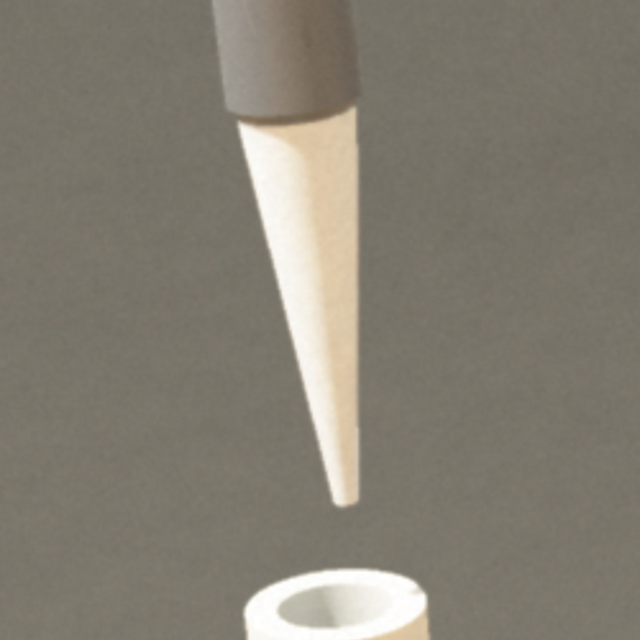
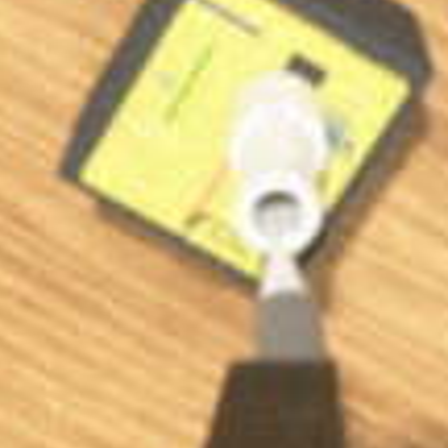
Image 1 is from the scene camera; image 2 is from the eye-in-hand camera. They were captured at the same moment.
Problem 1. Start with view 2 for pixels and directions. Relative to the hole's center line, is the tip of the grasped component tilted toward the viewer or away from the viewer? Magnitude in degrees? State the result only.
2° away
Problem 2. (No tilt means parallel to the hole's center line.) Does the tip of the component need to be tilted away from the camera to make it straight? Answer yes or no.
no
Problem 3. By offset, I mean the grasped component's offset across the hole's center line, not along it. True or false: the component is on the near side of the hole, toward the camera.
False
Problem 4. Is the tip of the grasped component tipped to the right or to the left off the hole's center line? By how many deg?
3° left
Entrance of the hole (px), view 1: (335, 605)
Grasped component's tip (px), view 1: (346, 501)
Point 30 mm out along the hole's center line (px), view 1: (301, 234)
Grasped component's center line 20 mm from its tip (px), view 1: (314, 249)
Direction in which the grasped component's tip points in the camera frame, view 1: [0.13, 0.94, 0.31]
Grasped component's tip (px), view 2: (277, 242)
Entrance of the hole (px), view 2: (277, 213)
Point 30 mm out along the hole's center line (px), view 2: (277, 287)
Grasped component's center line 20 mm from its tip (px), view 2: (283, 289)
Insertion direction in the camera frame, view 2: [-0.04, -0.38, 0.92]
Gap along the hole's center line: 8 mm
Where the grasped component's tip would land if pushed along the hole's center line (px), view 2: (277, 222)
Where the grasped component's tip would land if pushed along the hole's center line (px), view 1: (355, 603)
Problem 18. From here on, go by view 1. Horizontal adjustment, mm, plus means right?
-2 mm
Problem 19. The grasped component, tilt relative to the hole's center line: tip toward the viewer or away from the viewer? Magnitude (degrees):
2° toward
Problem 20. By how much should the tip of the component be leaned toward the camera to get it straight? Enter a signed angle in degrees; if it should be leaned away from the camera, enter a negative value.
-2°
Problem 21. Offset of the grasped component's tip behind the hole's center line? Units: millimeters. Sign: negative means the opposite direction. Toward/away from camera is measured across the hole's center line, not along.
0
